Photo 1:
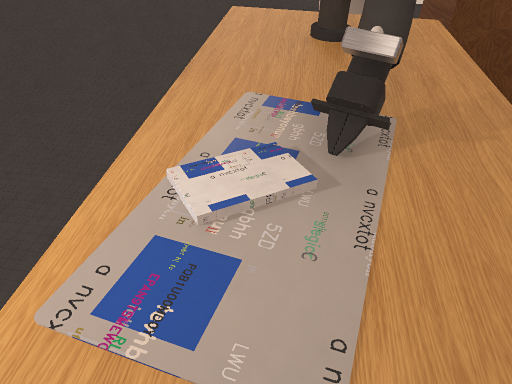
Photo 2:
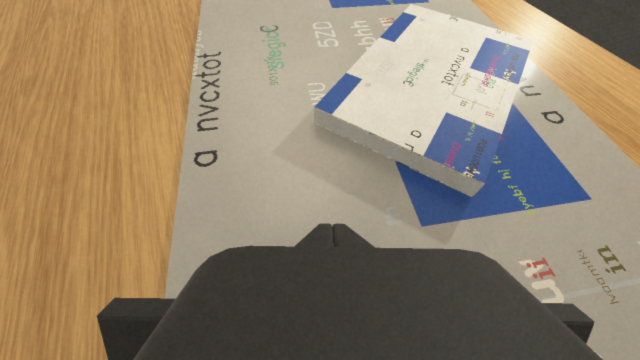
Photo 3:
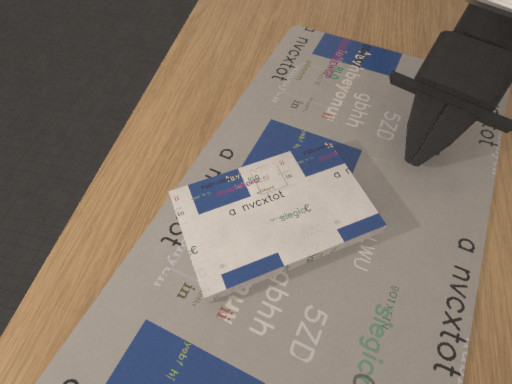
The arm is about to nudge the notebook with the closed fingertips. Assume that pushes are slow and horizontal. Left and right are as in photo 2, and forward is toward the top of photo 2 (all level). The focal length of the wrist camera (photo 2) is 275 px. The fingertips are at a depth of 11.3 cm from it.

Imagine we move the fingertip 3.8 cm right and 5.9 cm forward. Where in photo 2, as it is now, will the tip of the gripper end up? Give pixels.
(400, 127)

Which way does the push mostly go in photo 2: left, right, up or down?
up

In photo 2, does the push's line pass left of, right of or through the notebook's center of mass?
Through it

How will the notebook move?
It slides along with almost no turn.

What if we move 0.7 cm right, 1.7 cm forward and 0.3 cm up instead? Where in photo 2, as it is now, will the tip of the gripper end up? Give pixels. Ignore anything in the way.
(346, 190)

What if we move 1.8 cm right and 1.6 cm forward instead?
(370, 196)
